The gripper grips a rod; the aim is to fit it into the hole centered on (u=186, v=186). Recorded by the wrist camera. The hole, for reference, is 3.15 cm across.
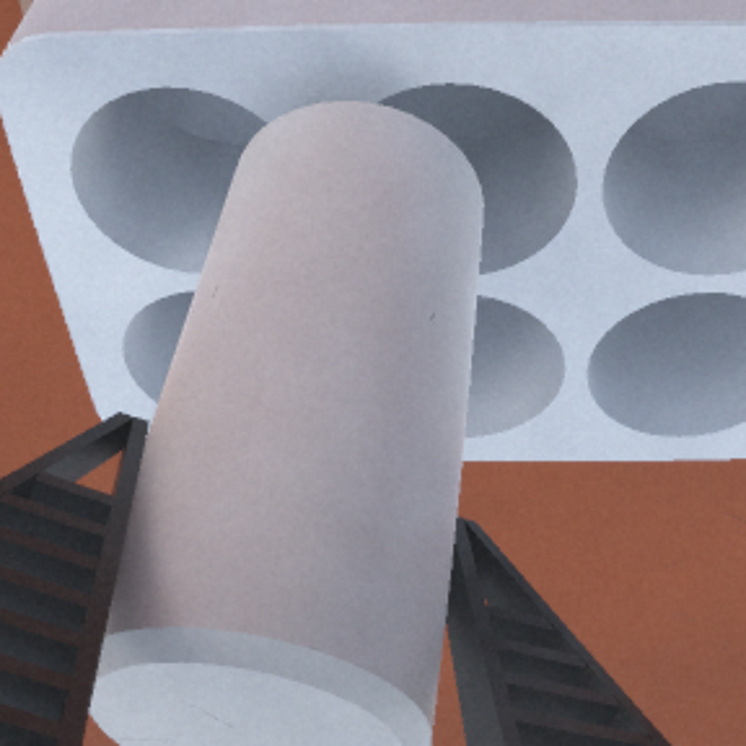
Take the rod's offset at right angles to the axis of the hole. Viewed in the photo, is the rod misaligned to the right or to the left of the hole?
Right
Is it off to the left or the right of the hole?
right
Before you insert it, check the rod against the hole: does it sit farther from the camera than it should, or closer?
Closer
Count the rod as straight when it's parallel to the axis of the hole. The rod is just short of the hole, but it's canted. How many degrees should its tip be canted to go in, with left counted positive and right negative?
+2.2°
